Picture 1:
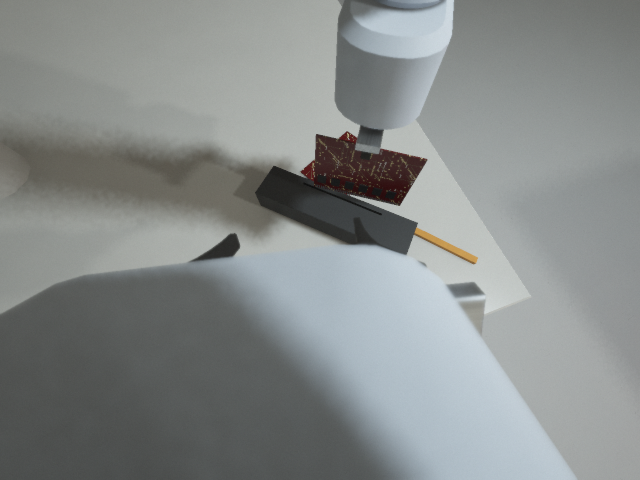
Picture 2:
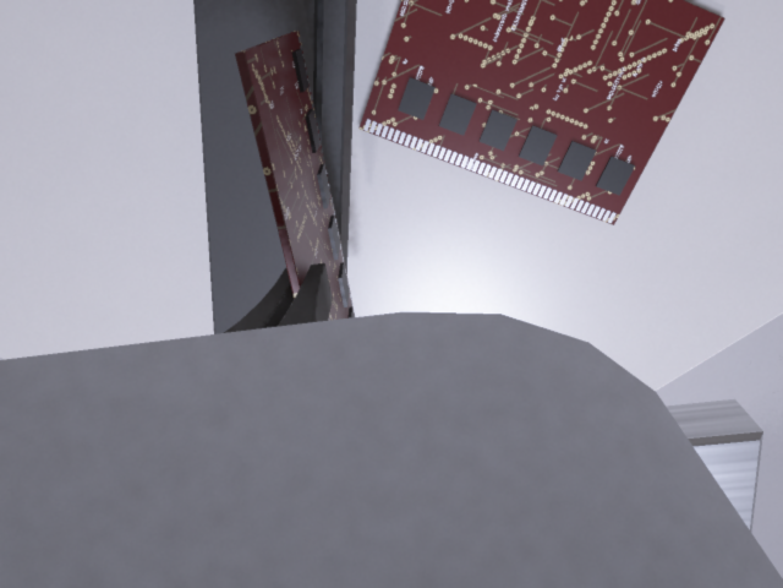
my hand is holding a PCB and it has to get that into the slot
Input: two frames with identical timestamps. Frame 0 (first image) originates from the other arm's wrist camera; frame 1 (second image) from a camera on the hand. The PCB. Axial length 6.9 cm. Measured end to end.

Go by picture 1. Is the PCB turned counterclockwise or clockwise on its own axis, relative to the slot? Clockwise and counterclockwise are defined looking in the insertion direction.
Counterclockwise

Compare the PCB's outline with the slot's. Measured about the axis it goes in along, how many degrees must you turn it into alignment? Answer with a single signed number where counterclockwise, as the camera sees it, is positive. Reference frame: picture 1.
-12.0 degrees

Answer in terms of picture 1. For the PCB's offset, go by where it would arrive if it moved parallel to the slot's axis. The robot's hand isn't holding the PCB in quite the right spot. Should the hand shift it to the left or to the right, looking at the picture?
It should shift it to the left.

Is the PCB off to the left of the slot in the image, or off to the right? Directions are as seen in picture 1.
It's off to the right.

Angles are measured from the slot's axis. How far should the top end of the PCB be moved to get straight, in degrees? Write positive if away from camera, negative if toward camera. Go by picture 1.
-2.3°

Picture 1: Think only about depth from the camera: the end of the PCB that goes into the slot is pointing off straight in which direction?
Toward the camera

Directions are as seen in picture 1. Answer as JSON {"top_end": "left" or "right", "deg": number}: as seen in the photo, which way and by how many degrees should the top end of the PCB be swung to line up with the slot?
{"top_end": "left", "deg": 2.9}

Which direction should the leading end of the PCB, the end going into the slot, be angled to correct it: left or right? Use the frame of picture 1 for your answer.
right

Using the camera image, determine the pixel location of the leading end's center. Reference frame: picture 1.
(356, 195)

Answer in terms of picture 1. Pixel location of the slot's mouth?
(341, 198)

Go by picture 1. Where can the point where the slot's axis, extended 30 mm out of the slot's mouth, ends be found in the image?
(343, 181)

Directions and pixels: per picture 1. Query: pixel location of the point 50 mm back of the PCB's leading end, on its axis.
(366, 162)

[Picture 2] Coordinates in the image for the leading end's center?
(330, 206)

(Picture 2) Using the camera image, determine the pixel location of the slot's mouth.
(317, 147)

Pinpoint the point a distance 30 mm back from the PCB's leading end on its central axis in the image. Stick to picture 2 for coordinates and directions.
(321, 244)

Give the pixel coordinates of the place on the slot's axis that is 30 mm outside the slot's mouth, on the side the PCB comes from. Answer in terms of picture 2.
(299, 169)

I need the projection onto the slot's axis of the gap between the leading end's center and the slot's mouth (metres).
0.0080 m

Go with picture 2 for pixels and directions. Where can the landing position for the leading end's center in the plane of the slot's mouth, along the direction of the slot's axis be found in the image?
(334, 198)

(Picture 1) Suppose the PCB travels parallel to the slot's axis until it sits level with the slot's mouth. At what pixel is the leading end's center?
(355, 199)

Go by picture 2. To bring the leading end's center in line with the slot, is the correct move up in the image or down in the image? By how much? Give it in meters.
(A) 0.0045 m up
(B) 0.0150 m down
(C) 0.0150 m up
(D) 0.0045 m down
C

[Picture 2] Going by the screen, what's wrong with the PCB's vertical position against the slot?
It's low
